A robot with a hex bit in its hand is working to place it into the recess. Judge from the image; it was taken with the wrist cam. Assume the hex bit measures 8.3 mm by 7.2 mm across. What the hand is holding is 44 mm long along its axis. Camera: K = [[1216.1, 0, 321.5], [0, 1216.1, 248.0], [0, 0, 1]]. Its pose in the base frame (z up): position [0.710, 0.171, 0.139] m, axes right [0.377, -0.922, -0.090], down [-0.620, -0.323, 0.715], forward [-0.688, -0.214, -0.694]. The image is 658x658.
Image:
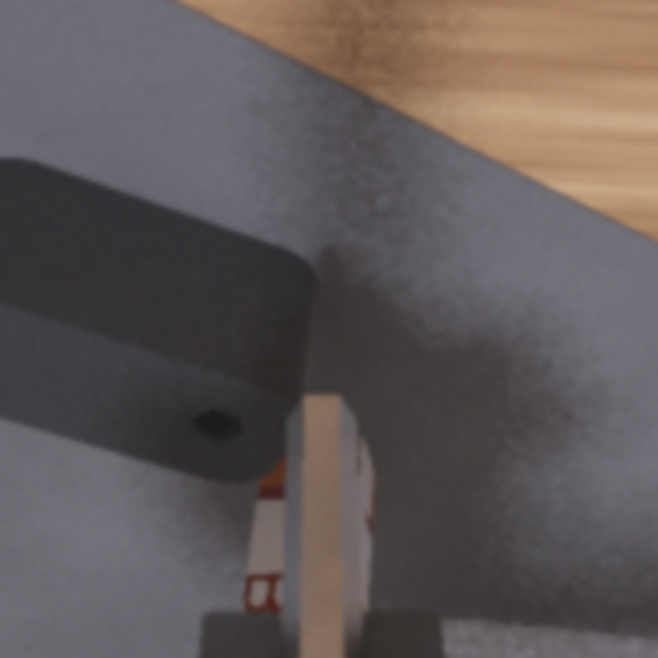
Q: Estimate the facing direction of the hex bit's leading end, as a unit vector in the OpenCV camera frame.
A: [0.00, -0.56, 0.83]

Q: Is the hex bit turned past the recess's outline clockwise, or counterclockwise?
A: counterclockwise

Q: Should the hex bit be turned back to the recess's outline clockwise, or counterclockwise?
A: clockwise

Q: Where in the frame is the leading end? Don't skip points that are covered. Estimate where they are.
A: x=321, y=416

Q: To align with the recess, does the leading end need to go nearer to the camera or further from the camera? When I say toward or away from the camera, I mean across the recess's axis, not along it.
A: further

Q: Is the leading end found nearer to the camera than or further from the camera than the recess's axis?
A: nearer

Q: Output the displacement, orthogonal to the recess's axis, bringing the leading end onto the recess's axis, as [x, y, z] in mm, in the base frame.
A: [-39.2, 3.6, 0.0]

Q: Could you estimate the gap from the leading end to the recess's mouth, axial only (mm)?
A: 21.6

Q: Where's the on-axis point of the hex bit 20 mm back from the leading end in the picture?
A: x=321, y=540

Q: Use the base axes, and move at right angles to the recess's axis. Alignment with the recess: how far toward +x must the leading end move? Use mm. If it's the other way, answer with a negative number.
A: -39.2

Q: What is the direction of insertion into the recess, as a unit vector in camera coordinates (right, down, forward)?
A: [0.09, -0.71, 0.69]

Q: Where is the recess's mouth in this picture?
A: x=218, y=429

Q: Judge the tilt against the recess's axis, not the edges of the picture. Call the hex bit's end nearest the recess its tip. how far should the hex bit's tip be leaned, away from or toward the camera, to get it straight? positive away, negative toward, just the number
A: -12.4°

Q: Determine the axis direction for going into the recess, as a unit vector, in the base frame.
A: [0.00, 0.00, -1.00]

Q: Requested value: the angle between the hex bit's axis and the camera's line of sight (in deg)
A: 41.8

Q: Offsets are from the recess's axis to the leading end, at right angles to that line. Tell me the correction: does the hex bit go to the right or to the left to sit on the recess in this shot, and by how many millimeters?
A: To the left, 13.8 millimeters

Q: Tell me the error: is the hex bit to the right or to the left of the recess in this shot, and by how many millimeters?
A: To the right, 13.8 millimeters

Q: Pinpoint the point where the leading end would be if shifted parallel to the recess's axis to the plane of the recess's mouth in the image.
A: x=336, y=285

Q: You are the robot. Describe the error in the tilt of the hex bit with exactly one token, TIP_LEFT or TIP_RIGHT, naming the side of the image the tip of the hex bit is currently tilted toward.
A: TIP_LEFT

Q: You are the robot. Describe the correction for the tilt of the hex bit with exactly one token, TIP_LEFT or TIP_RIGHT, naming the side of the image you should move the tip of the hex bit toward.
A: TIP_RIGHT
